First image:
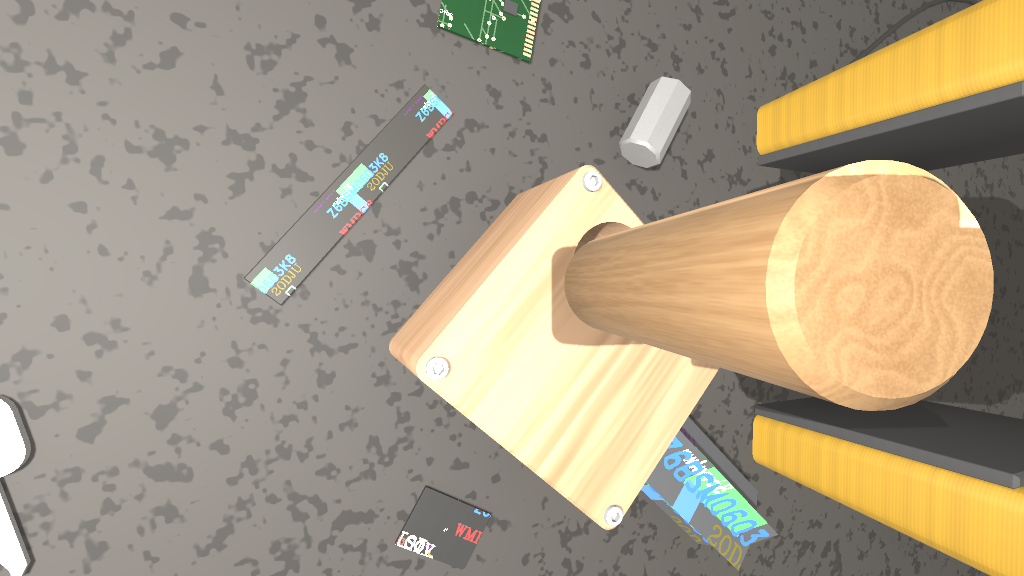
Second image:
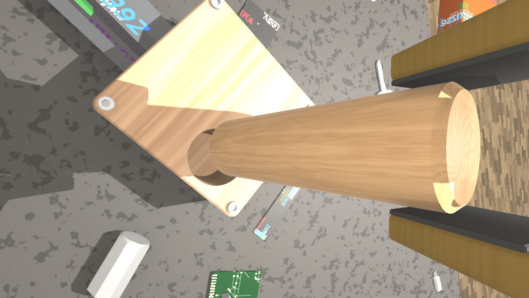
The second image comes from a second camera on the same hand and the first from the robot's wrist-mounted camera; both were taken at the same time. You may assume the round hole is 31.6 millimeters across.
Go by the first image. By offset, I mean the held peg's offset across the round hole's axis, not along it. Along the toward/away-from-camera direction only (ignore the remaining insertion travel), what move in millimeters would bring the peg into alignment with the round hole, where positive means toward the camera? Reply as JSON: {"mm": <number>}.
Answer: {"mm": -7.1}
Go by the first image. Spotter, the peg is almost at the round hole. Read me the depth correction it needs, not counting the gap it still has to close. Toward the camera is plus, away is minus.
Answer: -7.1 mm
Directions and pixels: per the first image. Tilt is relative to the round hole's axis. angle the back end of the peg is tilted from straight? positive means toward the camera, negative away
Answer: +15.0°
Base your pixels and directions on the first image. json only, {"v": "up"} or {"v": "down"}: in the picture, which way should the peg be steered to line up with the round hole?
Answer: {"v": "up"}
